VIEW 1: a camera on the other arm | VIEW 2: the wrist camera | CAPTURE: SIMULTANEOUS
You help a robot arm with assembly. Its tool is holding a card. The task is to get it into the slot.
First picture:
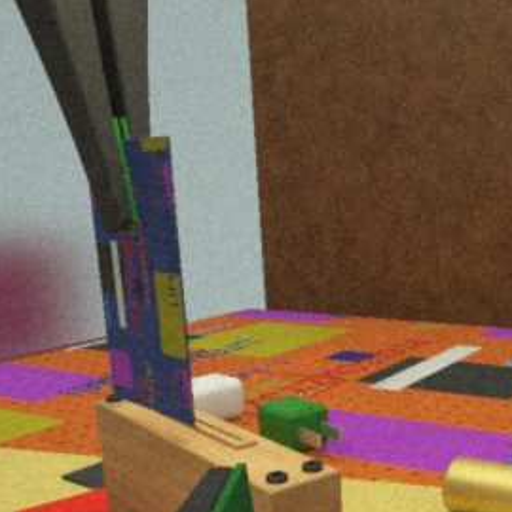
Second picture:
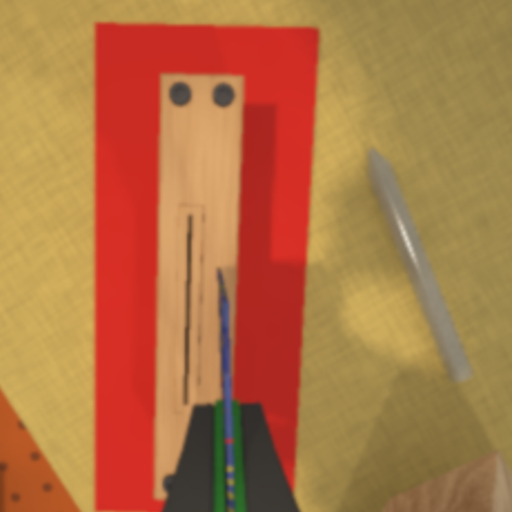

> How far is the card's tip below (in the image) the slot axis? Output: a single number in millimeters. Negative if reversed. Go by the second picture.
14
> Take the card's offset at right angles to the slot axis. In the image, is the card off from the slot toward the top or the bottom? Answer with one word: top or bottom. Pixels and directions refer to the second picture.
bottom
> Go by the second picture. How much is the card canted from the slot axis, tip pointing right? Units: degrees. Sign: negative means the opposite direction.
0
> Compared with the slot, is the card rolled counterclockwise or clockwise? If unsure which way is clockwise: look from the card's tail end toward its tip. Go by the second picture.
Counterclockwise
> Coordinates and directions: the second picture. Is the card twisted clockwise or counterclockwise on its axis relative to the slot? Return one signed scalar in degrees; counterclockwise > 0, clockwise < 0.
4
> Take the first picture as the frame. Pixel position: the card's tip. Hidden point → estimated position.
(152, 410)
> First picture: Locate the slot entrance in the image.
(199, 421)
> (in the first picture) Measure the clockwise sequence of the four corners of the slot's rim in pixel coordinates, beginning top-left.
(163, 406), (166, 405), (242, 439), (238, 440)
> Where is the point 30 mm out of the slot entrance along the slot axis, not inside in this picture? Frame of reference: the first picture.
(192, 332)
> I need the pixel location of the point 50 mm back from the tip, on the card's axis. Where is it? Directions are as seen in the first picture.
(136, 259)
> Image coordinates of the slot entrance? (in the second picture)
(187, 312)
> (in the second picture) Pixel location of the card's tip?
(221, 363)
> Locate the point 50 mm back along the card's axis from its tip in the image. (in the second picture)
(225, 415)
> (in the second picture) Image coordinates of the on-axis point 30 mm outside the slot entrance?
(182, 328)
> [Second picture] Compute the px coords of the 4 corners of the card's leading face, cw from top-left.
(217, 272), (220, 271), (226, 449), (222, 449)
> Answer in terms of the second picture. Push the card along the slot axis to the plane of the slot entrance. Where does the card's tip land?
(221, 360)
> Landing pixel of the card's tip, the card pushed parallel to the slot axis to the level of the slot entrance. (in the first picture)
(153, 419)
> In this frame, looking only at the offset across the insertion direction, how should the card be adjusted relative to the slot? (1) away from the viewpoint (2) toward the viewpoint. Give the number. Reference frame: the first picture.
2
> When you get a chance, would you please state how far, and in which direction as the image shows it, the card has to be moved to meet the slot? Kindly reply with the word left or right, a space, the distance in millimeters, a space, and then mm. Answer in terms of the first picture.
right 15 mm
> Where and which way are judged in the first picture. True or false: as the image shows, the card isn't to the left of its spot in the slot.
False
